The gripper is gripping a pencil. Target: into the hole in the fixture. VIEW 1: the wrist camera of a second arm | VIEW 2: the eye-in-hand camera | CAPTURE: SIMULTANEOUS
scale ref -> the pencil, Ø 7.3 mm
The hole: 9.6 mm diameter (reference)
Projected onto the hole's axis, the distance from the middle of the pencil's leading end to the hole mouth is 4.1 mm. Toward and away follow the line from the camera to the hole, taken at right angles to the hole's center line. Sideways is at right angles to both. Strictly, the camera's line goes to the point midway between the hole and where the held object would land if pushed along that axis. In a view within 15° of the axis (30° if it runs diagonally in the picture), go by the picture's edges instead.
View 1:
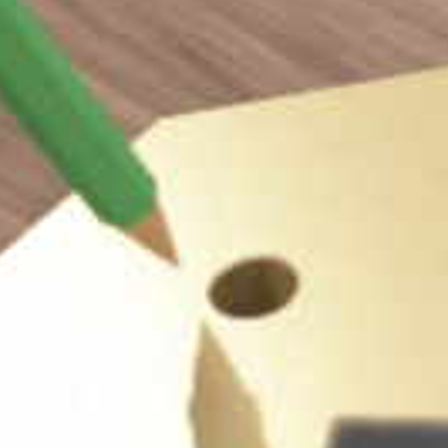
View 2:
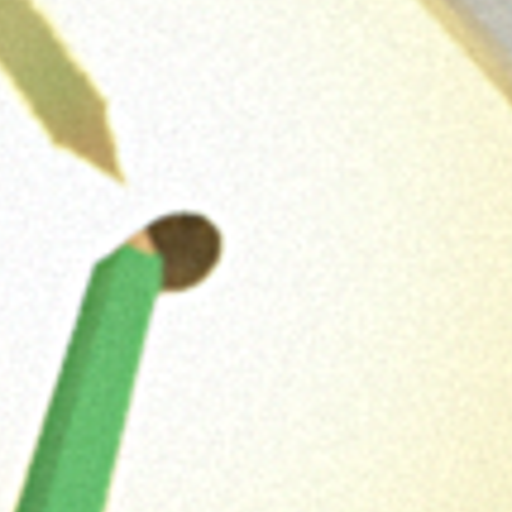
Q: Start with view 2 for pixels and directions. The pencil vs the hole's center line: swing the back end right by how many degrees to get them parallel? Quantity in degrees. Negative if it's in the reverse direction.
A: +13
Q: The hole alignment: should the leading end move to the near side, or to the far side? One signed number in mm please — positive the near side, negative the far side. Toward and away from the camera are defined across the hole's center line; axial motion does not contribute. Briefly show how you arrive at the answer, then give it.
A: View 2: leading end at (139, 228), hole at (175, 253)
View 1: leading end at (179, 268), hole at (253, 286)
Let g be the gap along the axis, d the offset away from view 2's camera, and s the offset to the right in view 2
s ≈ -2.5 mm
In view 2 it looks -3.6 mm out along the axis: 0.51 g + 0.86 d + 0.01 s = -3.6
In view 1 it looks 3.7 mm out along the axis: 0.74 g - 0.32 d + 0.59 s = 3.7
Solving: g = 4.1 mm, d = -6.6 mm
Final answer: -6.6
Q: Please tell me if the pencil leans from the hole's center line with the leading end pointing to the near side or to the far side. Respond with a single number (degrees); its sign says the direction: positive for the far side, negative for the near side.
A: +10
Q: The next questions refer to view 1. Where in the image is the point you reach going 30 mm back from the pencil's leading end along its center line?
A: (39, 87)
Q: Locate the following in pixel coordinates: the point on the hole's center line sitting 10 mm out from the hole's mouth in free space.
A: (234, 216)
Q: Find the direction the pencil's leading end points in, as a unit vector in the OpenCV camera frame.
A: [0.32, 0.48, 0.81]
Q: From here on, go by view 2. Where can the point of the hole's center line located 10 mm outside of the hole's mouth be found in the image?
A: (193, 302)
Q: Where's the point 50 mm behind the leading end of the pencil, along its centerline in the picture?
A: (69, 477)
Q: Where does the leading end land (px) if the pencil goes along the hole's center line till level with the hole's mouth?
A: (132, 209)
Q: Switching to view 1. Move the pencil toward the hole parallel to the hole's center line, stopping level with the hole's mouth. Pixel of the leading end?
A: (188, 297)
